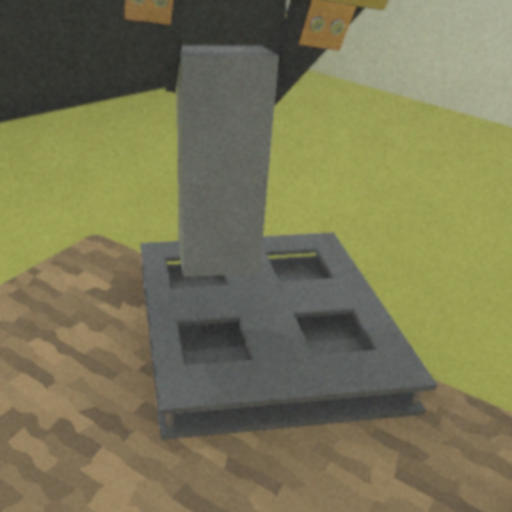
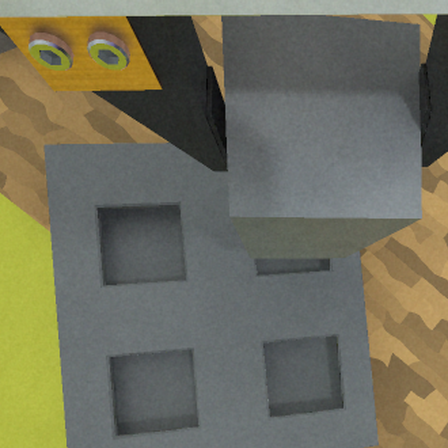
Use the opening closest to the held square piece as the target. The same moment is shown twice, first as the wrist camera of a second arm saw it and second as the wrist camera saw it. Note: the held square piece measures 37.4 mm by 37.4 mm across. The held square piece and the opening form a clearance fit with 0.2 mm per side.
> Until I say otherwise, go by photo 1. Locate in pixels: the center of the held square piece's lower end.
[217, 258]
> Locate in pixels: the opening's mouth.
[213, 339]
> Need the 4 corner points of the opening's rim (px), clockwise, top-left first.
[177, 320], [238, 316], [252, 358], [185, 364]
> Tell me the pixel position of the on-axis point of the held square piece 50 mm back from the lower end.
[220, 158]
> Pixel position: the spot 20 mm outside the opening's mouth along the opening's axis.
[215, 311]
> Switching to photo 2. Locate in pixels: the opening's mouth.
[291, 236]
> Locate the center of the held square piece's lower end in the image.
[297, 211]
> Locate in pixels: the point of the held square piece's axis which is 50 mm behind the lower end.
[307, 178]
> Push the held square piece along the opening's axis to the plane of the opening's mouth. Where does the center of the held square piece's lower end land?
[291, 241]
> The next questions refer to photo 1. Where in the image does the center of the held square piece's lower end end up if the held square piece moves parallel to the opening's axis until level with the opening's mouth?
[212, 335]
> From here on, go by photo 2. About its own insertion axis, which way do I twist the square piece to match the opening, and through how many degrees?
Counterclockwise, through 3 degrees.
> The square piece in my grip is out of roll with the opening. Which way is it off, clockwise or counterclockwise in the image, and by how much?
Clockwise, by 3°.
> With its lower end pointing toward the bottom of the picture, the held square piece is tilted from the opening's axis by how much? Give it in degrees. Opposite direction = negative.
-6
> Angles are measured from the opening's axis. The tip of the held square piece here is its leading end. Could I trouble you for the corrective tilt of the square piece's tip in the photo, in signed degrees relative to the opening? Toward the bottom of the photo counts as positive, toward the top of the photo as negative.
+6°
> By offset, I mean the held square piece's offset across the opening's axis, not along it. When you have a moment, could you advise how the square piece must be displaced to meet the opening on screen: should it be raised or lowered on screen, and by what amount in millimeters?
Raised, 2.9 mm
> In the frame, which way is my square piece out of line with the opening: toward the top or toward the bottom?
bottom
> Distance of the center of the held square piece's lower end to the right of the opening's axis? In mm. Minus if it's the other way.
0.3
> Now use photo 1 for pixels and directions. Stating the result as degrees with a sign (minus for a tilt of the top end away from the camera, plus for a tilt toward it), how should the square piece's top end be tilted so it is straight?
+6°
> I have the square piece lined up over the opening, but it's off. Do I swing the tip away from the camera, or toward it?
Away from the camera.
